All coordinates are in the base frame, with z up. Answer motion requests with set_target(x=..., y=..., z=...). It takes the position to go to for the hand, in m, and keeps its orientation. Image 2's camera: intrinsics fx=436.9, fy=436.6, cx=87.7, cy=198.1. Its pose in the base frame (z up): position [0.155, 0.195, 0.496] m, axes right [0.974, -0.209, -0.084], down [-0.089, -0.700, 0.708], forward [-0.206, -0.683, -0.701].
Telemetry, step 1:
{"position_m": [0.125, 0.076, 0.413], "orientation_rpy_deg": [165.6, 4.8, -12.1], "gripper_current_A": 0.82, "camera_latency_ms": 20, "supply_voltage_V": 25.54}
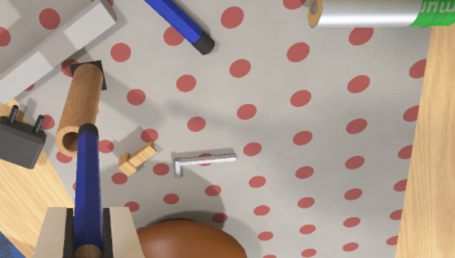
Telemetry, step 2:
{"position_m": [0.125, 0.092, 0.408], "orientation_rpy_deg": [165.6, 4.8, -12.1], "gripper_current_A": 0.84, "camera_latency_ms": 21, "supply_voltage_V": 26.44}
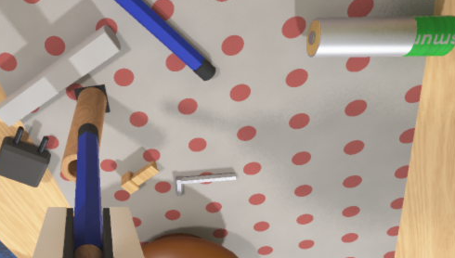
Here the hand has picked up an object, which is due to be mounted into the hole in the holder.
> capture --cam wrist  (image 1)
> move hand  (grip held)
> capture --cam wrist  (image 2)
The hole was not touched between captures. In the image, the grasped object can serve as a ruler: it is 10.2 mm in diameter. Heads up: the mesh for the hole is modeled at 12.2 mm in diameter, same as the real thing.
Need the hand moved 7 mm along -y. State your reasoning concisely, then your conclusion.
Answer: Now at [0.125, 0.092, 0.408]
Move by [0.000, -0.007, 0.000]
x: 0.125 + 0.000 = 0.125
y: 0.092 - 0.007 = 0.085
z: 0.408 + 0.000 = 0.408
Answer: set_target(x=0.125, y=0.085, z=0.408)
